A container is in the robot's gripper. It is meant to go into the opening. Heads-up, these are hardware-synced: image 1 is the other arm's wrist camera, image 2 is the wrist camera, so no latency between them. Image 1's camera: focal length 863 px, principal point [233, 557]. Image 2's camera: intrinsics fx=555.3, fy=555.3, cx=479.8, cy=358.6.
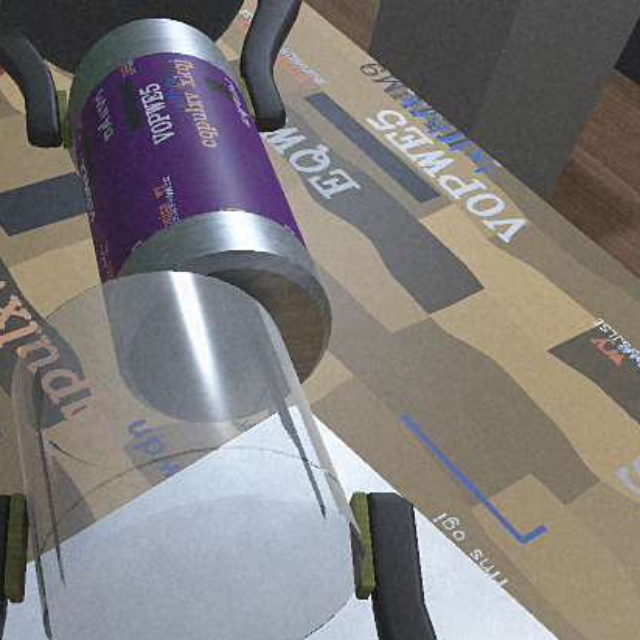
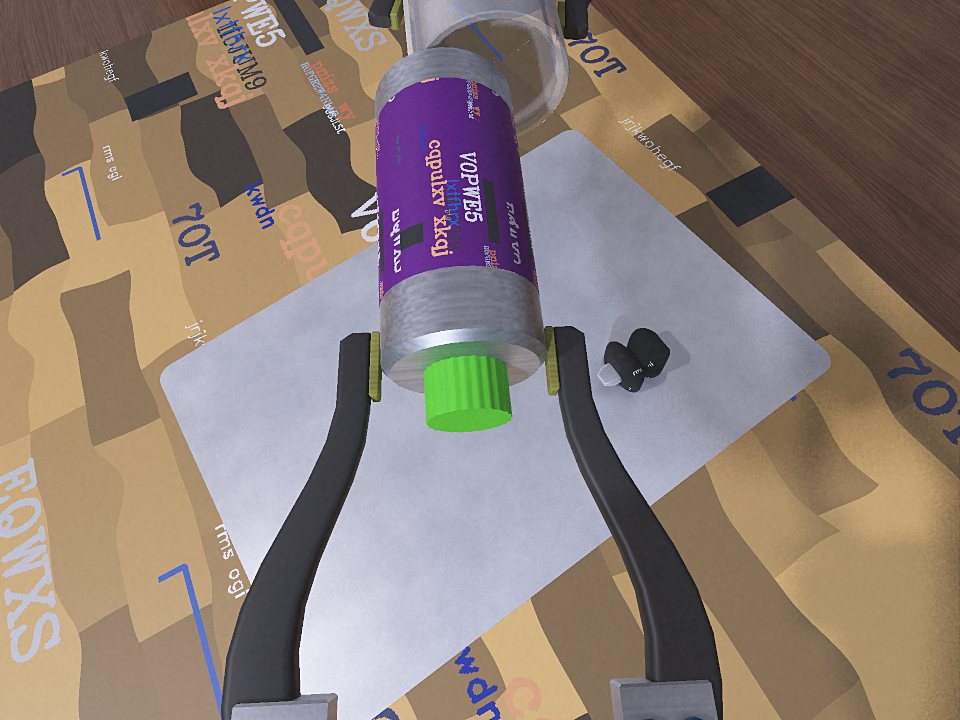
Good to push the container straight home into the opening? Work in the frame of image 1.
Not yet. Shift the container 14.3 mm to the left and 2.6 mm toward the viewer. Then guide it straight in.
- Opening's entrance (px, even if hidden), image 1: [151, 385]
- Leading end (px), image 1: [228, 352]
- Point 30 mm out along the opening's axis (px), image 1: [122, 275]
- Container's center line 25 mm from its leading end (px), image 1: [201, 264]
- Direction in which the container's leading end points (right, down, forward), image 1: [0.21, 0.81, -0.55]
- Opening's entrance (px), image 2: [491, 87]
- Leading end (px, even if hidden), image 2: [443, 102]
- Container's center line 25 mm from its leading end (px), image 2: [448, 171]
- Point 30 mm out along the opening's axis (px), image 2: [504, 167]
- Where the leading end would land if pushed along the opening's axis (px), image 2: [441, 89]
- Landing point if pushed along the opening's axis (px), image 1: [234, 371]
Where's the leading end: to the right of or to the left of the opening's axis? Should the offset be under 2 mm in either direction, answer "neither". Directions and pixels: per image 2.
Left
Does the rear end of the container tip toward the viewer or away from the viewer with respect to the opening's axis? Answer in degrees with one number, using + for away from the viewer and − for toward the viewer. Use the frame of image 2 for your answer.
0
